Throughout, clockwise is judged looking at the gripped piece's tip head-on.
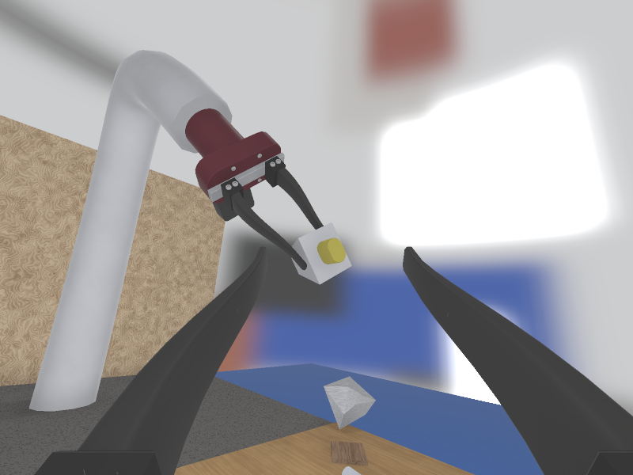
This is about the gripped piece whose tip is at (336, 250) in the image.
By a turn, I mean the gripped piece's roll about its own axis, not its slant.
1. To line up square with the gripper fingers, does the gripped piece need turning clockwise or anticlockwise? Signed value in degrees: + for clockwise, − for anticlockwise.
-8
